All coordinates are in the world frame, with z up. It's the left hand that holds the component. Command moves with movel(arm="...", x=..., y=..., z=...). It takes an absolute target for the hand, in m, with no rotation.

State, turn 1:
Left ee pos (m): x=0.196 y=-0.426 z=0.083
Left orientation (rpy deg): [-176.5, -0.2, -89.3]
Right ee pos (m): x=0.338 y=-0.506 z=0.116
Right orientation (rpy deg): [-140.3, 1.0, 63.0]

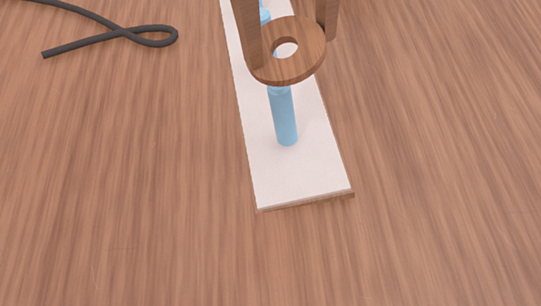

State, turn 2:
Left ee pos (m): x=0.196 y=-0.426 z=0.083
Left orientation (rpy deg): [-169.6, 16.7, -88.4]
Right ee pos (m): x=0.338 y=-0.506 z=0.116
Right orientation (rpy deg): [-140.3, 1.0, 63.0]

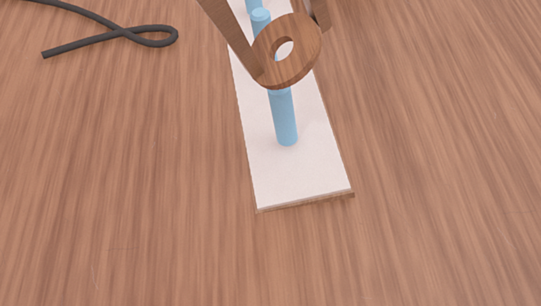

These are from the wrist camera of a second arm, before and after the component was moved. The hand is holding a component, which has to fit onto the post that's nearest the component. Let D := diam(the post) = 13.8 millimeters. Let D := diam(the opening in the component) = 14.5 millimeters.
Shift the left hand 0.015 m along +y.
movel(arm="left", x=0.196, y=-0.411, z=0.083)
